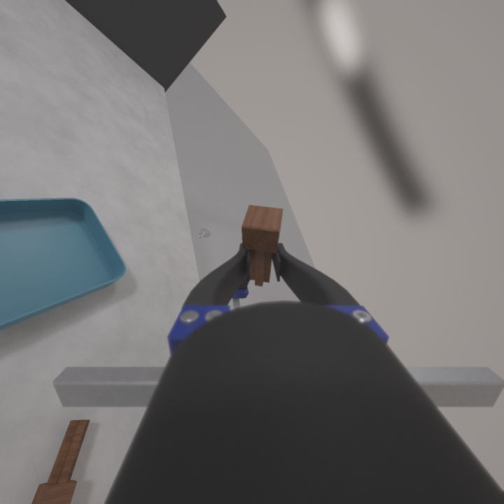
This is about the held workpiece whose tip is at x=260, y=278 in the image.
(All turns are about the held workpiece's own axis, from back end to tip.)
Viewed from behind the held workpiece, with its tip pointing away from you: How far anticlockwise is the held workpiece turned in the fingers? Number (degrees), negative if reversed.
-11

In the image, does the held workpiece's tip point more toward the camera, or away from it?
Away

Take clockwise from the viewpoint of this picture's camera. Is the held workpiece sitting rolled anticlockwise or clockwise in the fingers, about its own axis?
Clockwise

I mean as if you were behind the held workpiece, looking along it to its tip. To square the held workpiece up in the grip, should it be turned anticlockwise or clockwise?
Anticlockwise

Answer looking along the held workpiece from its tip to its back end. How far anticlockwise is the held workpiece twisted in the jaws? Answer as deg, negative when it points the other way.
11
